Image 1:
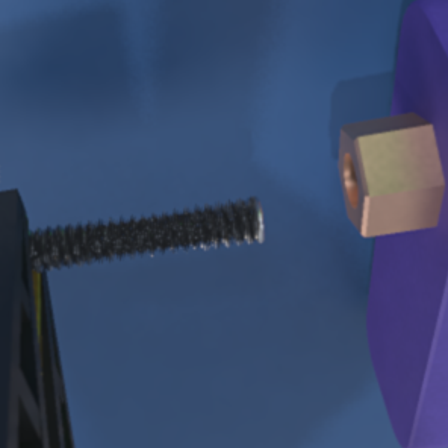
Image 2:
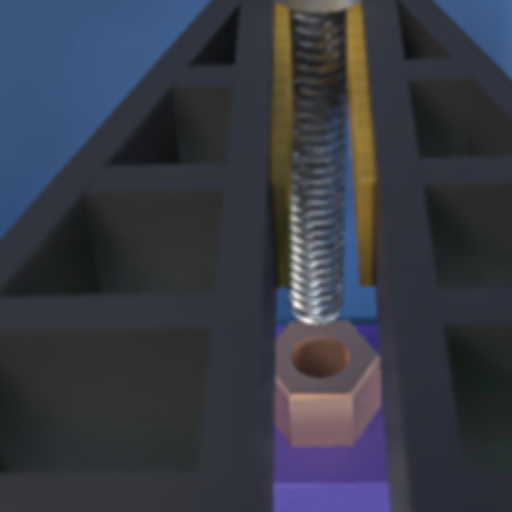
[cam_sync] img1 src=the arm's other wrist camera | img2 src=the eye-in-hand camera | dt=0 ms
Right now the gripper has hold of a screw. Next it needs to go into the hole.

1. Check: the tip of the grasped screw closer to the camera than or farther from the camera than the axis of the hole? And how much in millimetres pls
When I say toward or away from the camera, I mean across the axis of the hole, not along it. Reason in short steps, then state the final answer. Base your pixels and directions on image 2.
Image 2: tip at (316, 307), hole at (320, 356)
Image 1: tip at (260, 218), hole at (350, 180)
Let g be the gap along the axis, d the offset away from image 2's camera, and s the offset to the right in image 2
s ≈ -0.2 mm
In image 2 it looks 5.3 mm out along the axis: 0.69 g + 0.72 d = 5.3
In image 1 it looks 10.6 mm out along the axis: 0.98 g + 0.13 d - 0.14 s = 10.6
Solving: g = 11.2 mm, d = -3.4 mm
=> Closer, 3.4 mm

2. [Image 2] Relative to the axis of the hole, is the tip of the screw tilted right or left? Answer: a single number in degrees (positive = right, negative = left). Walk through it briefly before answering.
Tip at (316, 307)
30 mm back along its center line: (316, 74)
If it were straight, that would be at (308, 75)
The difference has a component of 8.2 px right
At about 10.66 px/mm, that's 8.2 / 10.66 = 0.8 mm
Its back end leans asin(0.8 / 30) = 2° that way, so its tip points left
=> -2
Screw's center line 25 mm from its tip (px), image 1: (58, 247)
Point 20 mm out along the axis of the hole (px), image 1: (184, 208)
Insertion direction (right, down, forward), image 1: [0.97, -0.15, -0.20]
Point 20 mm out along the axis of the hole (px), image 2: (315, 224)
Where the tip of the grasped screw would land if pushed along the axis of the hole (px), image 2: (318, 379)
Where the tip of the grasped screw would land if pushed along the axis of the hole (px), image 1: (358, 203)
